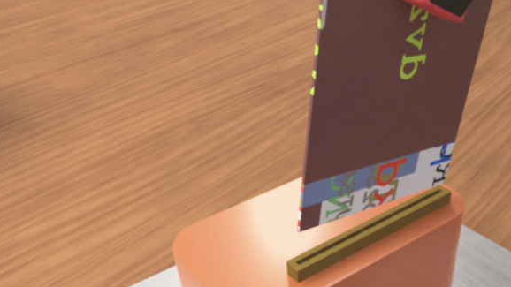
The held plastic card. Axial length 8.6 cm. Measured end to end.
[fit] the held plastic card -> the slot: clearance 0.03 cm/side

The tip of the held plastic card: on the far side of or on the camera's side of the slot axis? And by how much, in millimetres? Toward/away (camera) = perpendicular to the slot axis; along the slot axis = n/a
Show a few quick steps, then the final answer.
Bottom at (377, 205), slot at (374, 223)
Gap along the axis ≈ 7.2 mm
Pushed straight in, it lands at (376, 226)
Its miss has a component of 2.8 px towards the camera
Scale that way ≈ 2.07 px/mm
Offset = 2.8 / 2.07 = 1.4 mm
=> camera's side, 1.4 mm
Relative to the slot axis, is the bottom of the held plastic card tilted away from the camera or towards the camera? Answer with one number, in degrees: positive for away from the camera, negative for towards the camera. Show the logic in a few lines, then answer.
If it were straight, the held plastic card would be seen about 56° from end-on
It's seen about 60° from end-on
Its top leans 60 - 56 = 4° away from the camera, so its bottom points towards the camera
=> -4
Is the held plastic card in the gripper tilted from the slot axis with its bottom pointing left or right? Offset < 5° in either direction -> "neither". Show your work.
Bottom at (377, 205)
50 mm back along its center line: (414, 12)
If it were straight, that would be at (385, 14)
The difference has a component of 29.2 px right
At about 4.62 px/mm, that's 29.2 / 4.62 = 6.3 mm
Its top leans asin(6.3 / 50) = 7° that way, so its bottom points left
=> left
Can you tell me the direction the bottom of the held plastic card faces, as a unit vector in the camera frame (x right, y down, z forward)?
[-0.08, 0.82, 0.57]
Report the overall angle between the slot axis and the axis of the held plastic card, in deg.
8°
